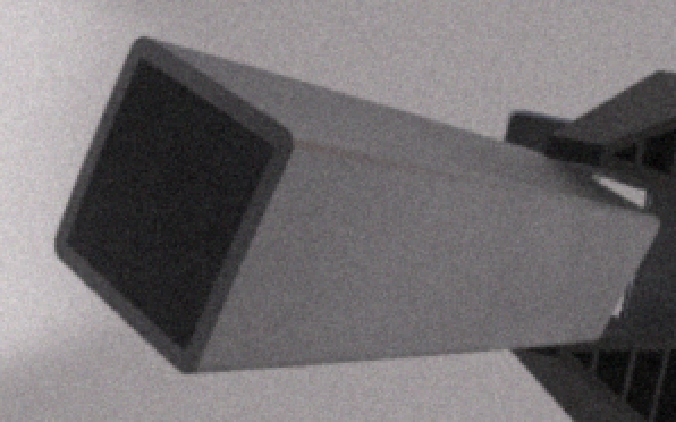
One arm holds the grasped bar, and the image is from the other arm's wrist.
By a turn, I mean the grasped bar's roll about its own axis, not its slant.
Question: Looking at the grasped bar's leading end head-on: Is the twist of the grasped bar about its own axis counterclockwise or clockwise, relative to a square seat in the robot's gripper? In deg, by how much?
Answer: 17° clockwise
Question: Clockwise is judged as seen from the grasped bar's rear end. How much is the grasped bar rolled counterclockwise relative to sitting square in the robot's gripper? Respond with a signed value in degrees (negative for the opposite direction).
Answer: 17
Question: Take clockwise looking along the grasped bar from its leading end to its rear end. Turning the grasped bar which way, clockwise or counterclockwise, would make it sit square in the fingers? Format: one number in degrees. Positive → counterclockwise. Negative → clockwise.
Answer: 17
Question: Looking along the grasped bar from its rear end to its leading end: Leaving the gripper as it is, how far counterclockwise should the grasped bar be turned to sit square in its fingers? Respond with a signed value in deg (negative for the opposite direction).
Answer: -17
